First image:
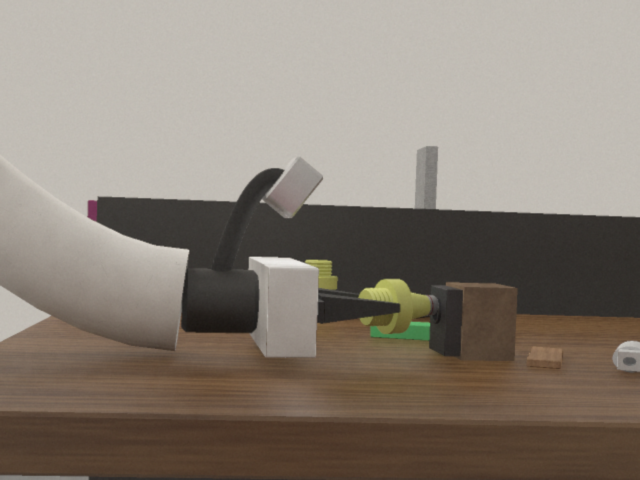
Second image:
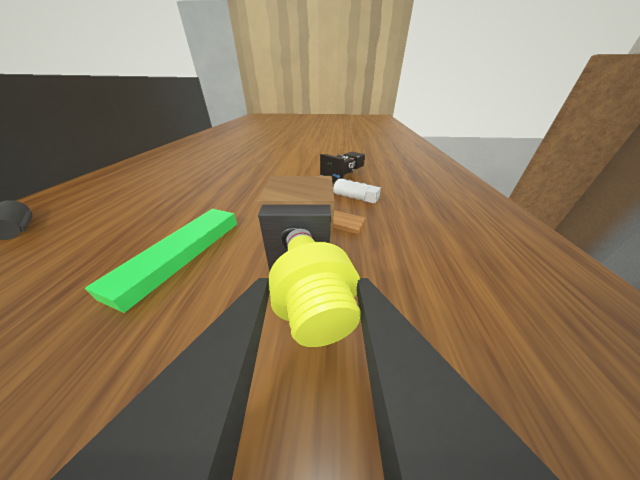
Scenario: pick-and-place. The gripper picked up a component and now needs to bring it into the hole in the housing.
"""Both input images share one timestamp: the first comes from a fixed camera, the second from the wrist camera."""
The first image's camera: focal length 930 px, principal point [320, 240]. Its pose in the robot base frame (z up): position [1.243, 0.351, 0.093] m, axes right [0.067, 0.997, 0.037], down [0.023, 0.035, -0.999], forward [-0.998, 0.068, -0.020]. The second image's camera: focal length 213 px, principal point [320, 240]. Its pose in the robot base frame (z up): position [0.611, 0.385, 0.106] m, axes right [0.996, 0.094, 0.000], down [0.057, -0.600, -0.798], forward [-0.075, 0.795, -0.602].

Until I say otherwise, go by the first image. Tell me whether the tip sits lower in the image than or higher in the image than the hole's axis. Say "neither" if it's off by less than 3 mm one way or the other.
higher

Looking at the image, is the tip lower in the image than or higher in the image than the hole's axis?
higher

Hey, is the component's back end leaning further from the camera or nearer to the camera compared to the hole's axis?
nearer

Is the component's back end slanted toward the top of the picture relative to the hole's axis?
no

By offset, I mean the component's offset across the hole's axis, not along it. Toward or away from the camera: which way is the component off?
Toward the camera

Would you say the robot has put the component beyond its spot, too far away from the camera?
No

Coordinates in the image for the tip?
[433, 305]

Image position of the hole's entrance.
[434, 310]

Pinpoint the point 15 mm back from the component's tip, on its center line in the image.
[415, 305]

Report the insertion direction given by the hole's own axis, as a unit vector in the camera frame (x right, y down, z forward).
[0.99, 0.03, 0.16]

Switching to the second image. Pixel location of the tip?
[298, 238]

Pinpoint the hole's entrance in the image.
[294, 242]

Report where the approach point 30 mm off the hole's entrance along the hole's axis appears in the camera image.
[288, 282]

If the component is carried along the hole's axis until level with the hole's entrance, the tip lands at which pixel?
[299, 236]

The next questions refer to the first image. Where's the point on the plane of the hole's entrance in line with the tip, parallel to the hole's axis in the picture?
[435, 305]

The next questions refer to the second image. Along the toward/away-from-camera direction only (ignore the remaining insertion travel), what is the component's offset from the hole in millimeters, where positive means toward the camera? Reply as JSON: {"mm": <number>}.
{"mm": 4.4}

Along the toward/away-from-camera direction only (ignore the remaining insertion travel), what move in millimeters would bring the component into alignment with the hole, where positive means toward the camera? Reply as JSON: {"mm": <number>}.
{"mm": -4.4}
